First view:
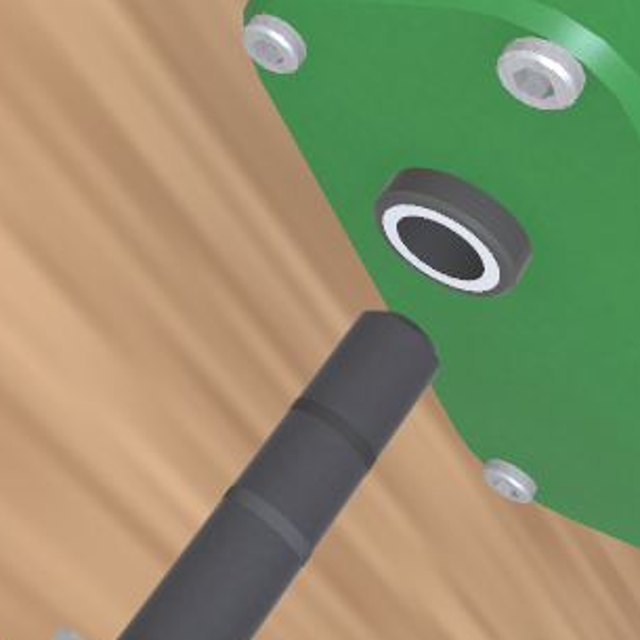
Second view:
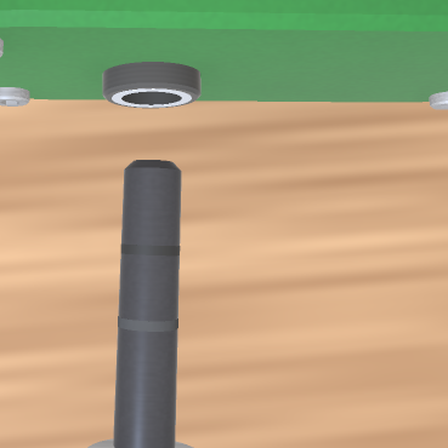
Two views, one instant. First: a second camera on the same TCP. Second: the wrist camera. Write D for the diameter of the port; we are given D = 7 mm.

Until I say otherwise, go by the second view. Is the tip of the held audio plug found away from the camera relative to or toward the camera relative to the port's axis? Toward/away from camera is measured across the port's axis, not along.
toward
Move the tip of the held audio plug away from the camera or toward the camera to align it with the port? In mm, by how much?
away, 1.4 mm
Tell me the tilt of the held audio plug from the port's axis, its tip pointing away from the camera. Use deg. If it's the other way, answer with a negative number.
-2
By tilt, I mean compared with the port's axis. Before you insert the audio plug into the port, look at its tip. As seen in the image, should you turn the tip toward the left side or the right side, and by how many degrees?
The left side, 2 degrees
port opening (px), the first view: (439, 248)
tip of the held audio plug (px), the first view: (405, 332)
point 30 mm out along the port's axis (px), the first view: (213, 598)
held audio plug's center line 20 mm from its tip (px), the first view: (238, 564)
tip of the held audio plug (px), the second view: (153, 161)
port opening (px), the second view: (151, 98)
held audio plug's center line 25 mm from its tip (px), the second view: (145, 402)
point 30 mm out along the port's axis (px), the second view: (152, 376)
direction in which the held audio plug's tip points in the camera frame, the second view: [0.04, -0.98, 0.20]
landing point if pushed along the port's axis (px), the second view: (152, 95)
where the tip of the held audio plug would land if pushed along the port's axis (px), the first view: (456, 252)
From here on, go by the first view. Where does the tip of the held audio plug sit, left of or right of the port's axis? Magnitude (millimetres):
right, 1.2 mm
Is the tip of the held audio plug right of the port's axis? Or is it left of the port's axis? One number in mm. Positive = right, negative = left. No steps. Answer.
1.2
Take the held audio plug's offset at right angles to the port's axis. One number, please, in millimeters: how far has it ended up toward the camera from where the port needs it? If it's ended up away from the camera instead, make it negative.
+0.8 mm
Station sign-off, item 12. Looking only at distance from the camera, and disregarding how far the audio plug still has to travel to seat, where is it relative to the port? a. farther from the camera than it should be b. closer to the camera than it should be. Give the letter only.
b
